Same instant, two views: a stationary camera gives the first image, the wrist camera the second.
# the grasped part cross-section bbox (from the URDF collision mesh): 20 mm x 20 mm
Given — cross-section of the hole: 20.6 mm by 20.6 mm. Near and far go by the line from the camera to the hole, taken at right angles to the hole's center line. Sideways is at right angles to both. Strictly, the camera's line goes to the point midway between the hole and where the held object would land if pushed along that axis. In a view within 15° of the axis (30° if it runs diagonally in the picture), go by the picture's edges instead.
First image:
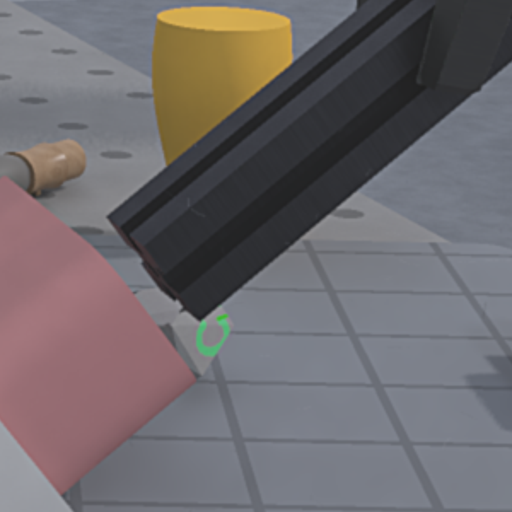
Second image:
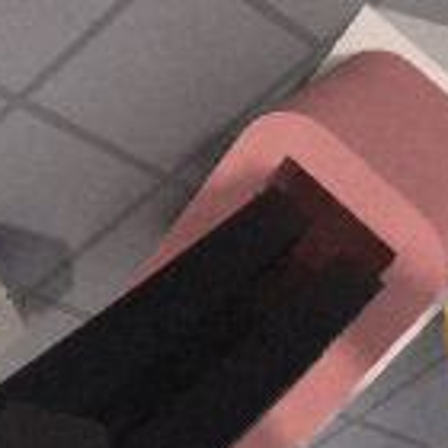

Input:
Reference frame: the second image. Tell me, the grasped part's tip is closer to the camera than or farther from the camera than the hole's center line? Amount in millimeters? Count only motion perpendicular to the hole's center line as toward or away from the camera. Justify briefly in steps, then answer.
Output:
The second image: tip at (289, 282), hole at (302, 253)
The first image: tip at (152, 268), hole at (126, 300)
Let g be the gap along the axis, d the offset away from the second image's camera, and s the offset downward in the second image
s ≈ 1.9 mm
In the second image it looks 3.9 mm out along the axis: 0.56 g + 0.83 d - 0.01 s = 3.9
In the first image it looks 7.7 mm out along the axis: 1.0 g - 0.09 d + 0.03 s = 7.7
Solving: g = 7.6 mm, d = -0.4 mm
=> 0.4 mm closer
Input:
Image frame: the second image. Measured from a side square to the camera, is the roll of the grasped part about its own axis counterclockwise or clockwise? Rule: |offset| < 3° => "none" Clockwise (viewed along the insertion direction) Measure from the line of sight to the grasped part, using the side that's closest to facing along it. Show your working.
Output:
Across its tip, its midline runs from (235, 233) to (343, 332)
Square to the camera, that would run from (240, 228) to (338, 337)
So it's rolled about 7° counterclockwise
=> counterclockwise
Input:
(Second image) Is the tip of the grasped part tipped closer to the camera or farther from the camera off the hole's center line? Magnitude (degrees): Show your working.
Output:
If it were straight, the grasped part would be seen about 35° from end-on
It's seen about 35° from end-on
Its tail end leans 35 - 35 = 0°
=> 0°
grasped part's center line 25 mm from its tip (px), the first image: (251, 186)
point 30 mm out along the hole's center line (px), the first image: (245, 202)
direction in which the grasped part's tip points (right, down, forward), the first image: [-0.77, 0.63, -0.10]
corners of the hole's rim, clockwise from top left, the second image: (287, 153), (398, 254), (315, 347), (212, 250)
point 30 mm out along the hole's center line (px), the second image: (197, 343)
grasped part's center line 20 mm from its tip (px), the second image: (218, 345)
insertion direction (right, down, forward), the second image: [0.61, -0.22, 0.76]
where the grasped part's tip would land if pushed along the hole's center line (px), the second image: (312, 261)
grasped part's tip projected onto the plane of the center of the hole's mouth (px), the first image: (121, 294)
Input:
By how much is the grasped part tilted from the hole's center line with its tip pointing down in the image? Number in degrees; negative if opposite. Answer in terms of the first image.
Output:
0
